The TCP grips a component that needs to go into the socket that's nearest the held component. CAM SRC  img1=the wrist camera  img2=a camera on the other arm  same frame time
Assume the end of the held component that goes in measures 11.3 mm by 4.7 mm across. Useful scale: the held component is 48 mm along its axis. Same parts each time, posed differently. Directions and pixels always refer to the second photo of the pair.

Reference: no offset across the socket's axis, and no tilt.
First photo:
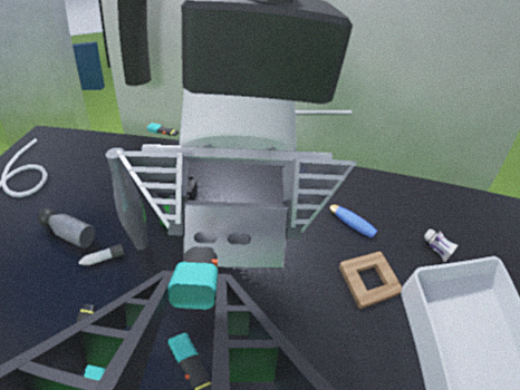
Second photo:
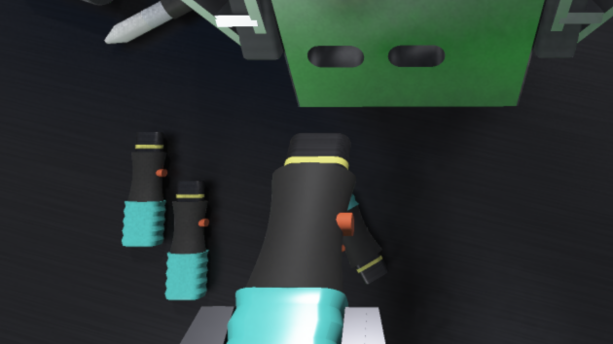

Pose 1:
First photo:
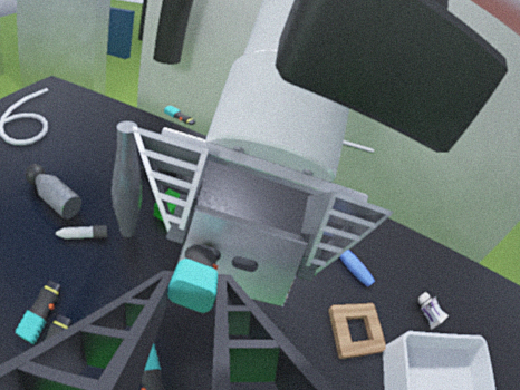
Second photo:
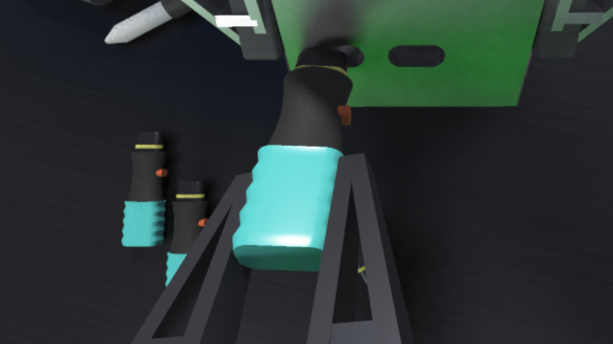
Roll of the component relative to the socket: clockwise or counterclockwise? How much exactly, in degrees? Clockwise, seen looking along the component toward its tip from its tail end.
Clockwise, 4°

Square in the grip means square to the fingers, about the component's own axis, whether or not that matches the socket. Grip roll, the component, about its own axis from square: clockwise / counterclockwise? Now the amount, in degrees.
Clockwise, 19°

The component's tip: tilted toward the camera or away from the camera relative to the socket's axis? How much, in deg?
0°
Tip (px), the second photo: (323,57)
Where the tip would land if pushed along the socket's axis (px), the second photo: (324,56)
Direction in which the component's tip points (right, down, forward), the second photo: [0.01, -0.74, 0.67]

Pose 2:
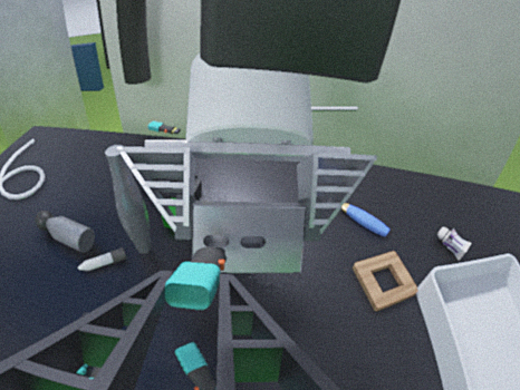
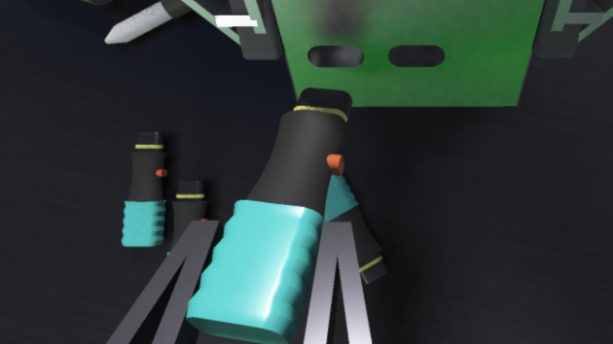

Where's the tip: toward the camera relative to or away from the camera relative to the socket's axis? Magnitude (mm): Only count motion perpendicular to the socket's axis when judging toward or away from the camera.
Away, 2.2 mm

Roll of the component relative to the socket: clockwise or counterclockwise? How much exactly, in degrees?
Counterclockwise, 1°

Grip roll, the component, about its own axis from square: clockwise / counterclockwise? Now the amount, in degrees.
Counterclockwise, 1°

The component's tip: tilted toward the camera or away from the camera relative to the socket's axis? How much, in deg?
Toward, 2°
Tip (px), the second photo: (327,96)
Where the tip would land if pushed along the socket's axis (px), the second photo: (333,63)
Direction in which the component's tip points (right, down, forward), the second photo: [0.16, -0.74, 0.66]

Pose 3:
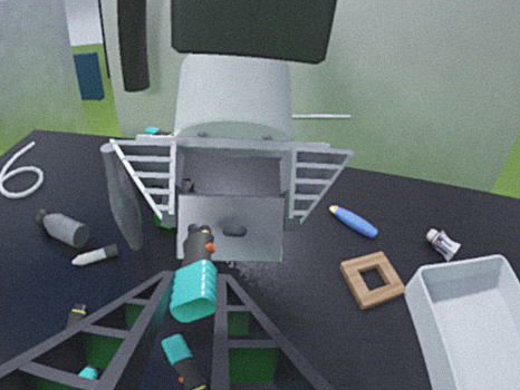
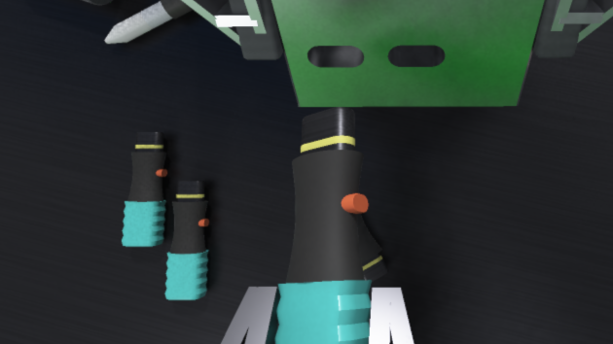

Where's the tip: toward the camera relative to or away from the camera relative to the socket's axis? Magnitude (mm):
Toward, 3.4 mm

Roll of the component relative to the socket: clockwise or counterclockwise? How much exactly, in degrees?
Counterclockwise, 31°

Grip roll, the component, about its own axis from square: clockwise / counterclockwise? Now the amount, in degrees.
Counterclockwise, 31°

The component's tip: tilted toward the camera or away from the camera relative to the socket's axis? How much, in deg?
Toward, 20°
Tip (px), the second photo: (328,115)
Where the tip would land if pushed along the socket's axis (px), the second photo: (340,45)
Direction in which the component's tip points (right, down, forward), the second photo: [-0.04, -0.93, 0.36]
